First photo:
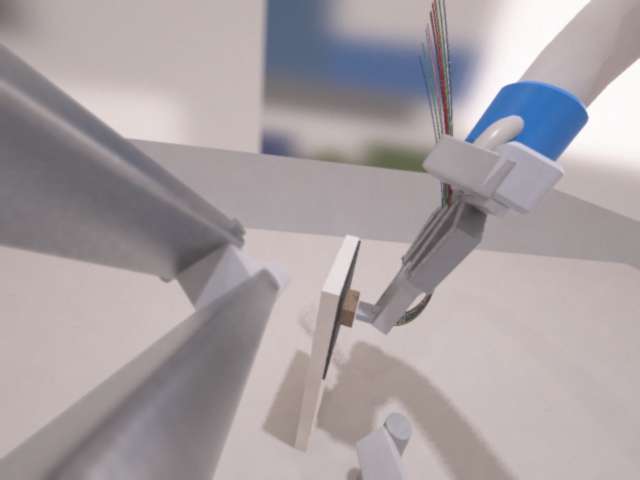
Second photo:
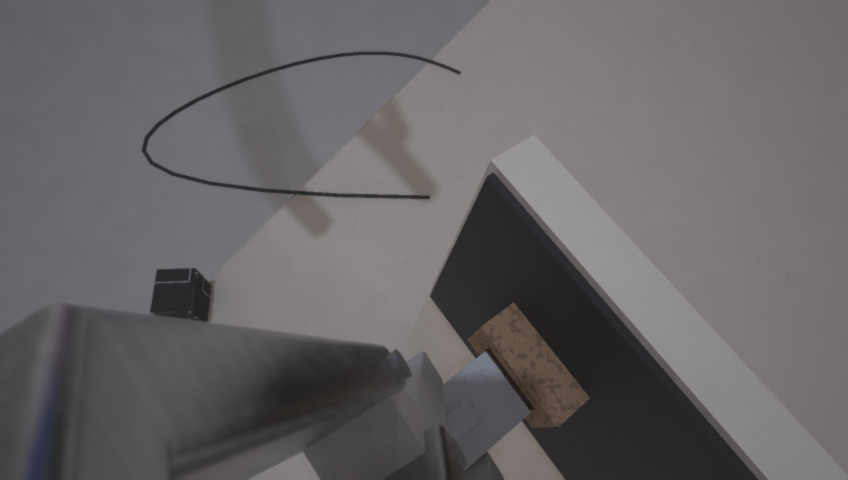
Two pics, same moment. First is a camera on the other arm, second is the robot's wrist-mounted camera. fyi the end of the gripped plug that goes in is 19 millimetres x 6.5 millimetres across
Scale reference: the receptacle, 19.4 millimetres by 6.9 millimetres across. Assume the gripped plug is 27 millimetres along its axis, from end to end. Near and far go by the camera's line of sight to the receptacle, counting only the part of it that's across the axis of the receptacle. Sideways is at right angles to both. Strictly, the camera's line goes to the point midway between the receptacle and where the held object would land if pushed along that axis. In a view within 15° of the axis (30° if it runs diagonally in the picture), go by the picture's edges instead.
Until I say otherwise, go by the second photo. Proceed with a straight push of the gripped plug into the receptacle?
Yes. It's lined up and straight, so push it straight in.

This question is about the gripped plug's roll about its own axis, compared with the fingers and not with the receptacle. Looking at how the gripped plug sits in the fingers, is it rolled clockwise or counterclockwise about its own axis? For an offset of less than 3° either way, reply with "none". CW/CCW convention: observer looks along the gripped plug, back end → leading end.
counterclockwise
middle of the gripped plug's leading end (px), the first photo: [357, 309]
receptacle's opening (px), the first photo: [356, 309]
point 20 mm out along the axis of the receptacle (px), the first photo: [378, 315]
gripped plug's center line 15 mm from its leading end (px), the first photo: [374, 314]
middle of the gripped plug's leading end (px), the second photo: [505, 382]
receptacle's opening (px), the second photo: [507, 379]
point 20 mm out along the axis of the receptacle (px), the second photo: [450, 426]
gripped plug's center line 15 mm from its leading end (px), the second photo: [462, 417]
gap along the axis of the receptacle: 1.1 mm
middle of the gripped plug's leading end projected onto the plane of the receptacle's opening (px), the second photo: [507, 379]
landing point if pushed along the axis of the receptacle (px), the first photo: [356, 309]
